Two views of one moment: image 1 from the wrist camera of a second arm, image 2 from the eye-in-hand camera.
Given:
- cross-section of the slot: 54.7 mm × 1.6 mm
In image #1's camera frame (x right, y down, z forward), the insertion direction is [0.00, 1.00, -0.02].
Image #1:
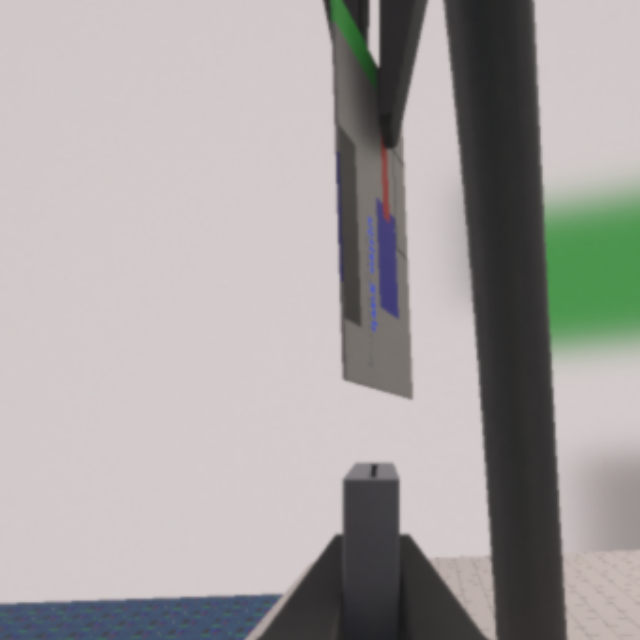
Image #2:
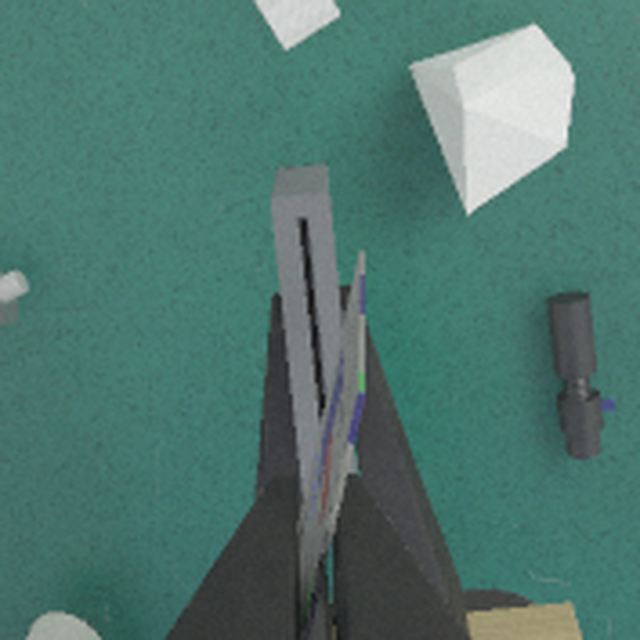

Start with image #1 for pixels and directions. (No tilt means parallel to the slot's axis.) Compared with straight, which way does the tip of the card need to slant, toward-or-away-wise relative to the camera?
Away from the camera

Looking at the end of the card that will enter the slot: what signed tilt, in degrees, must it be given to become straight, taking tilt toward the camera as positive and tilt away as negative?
-2°

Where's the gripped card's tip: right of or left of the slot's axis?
Right

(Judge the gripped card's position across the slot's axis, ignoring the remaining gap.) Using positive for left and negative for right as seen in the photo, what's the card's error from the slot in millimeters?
-2.5 mm

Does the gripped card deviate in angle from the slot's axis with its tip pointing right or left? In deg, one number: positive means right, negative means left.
2

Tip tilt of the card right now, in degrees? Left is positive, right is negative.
-2°

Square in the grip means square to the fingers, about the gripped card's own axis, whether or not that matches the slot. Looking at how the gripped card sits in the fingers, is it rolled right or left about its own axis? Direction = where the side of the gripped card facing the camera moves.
Left

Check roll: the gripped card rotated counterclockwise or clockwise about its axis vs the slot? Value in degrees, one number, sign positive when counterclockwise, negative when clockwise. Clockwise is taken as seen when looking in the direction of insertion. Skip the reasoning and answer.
-18

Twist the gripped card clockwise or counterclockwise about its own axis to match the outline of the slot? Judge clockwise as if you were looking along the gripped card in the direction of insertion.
Counterclockwise
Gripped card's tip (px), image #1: [383, 391]
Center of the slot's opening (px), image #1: [373, 469]
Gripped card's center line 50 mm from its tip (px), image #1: [376, 194]
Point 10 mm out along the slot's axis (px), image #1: [373, 429]
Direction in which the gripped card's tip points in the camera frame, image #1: [0.03, 1.00, -0.06]
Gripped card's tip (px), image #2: [330, 391]
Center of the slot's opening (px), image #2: [316, 353]
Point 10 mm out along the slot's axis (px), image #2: [316, 369]
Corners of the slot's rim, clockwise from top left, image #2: [298, 224], [306, 223], [332, 476], [325, 476]
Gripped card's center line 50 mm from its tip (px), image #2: [322, 492]
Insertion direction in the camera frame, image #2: [0.00, -0.25, 0.97]
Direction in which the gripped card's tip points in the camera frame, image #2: [0.05, -0.22, 0.98]
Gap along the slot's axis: 19.5 mm
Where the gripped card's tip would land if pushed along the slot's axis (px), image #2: [329, 359]
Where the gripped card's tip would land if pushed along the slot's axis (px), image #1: [383, 469]

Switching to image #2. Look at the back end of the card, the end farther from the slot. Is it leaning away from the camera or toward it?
Toward it

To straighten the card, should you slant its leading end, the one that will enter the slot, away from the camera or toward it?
toward

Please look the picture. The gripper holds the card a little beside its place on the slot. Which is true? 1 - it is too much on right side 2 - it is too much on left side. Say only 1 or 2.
1

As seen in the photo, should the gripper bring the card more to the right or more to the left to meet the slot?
It should bring it more to the left.
